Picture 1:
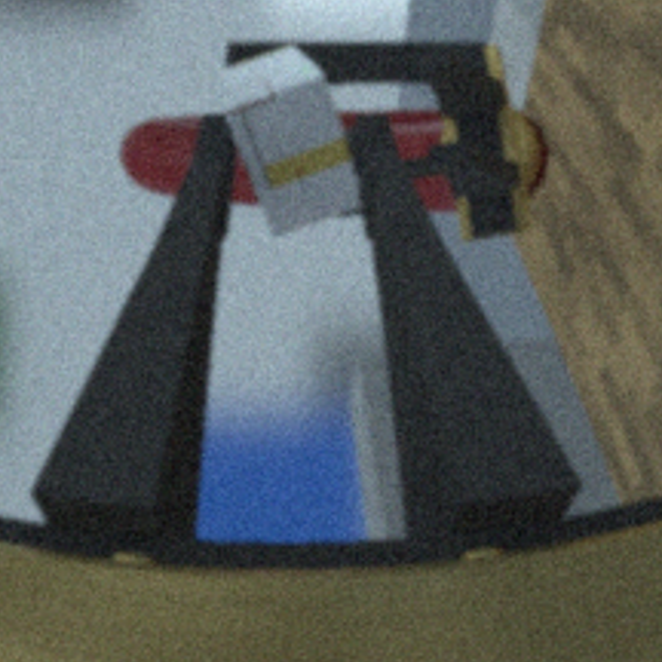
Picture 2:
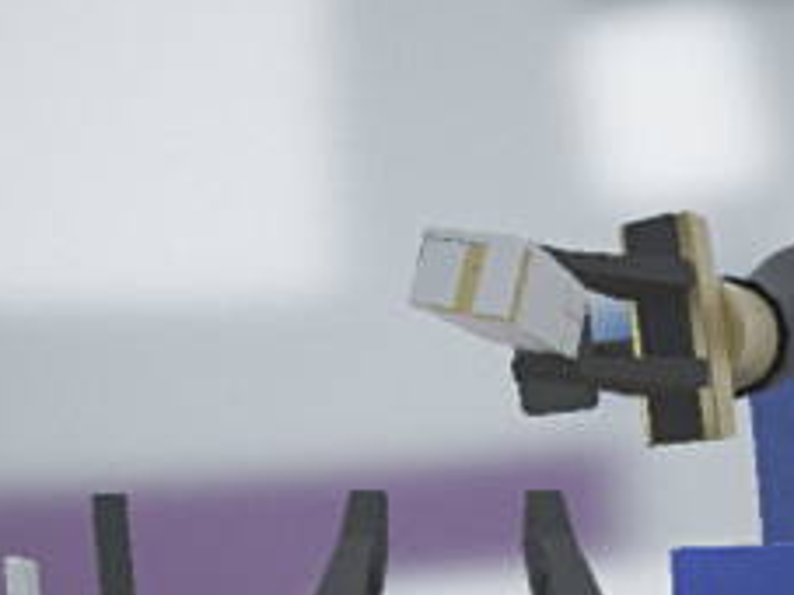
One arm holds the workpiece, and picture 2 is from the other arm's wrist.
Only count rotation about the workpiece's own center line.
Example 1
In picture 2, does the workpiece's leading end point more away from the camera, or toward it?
Toward

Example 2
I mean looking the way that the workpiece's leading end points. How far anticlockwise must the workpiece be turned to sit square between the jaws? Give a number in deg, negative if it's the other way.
-18.9

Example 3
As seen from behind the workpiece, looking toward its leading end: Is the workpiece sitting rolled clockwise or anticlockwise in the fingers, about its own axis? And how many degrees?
Anticlockwise, 18.9°

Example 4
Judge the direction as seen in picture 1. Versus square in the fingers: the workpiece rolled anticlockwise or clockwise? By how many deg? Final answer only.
Anticlockwise, 18.9°

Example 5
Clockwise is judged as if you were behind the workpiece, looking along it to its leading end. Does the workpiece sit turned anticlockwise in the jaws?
Yes
